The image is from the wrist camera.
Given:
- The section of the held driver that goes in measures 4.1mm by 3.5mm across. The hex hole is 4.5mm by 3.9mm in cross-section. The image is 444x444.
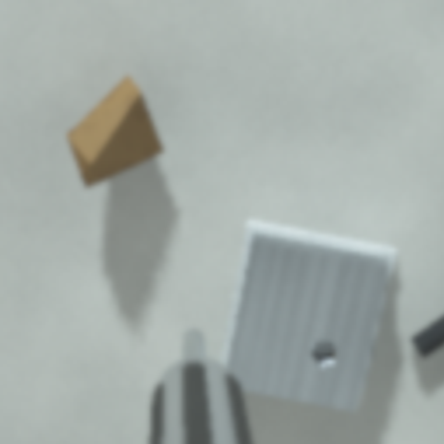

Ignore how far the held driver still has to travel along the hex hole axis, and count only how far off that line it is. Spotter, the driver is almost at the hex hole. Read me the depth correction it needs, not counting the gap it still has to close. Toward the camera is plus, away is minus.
-5.3 mm

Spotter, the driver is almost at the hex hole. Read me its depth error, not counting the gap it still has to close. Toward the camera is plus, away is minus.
+5.3 mm

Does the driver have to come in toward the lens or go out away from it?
out

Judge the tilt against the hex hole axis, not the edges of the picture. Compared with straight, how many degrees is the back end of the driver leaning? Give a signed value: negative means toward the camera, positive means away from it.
-6°

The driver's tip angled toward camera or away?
away

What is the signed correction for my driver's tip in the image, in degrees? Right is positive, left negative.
4°

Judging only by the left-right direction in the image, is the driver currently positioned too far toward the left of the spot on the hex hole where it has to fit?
Yes

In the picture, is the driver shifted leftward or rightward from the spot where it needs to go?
It's shifted leftward.

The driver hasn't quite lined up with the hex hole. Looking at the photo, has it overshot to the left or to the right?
It has overshot to the left.
